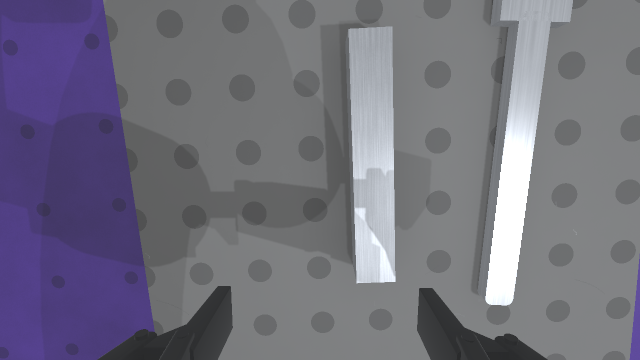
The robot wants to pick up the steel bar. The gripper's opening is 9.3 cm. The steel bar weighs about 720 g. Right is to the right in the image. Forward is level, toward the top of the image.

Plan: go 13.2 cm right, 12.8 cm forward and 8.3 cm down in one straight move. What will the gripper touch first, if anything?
The steel bar
